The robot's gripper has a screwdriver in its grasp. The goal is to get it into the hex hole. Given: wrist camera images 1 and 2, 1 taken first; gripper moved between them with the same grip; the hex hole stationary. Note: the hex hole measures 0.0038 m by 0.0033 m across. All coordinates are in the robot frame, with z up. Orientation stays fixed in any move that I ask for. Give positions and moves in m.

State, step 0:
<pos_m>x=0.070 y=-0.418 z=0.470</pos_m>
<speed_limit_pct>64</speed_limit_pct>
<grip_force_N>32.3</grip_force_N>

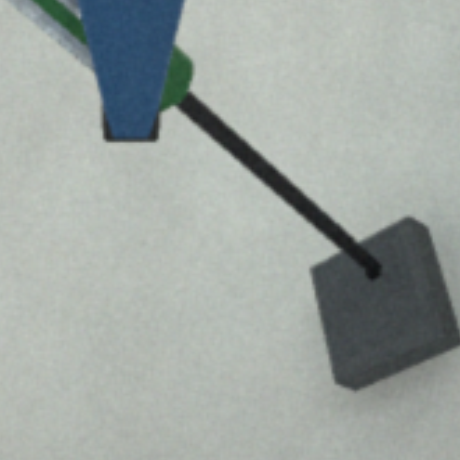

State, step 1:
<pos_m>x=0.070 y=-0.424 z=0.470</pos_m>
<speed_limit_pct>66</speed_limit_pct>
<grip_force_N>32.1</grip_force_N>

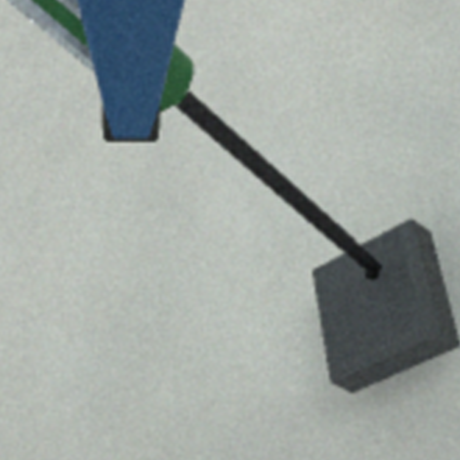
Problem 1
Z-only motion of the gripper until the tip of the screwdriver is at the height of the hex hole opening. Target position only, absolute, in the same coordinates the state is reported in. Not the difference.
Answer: x=0.070 y=-0.424 z=0.469
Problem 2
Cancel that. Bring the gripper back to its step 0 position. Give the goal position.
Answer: x=0.070 y=-0.418 z=0.470
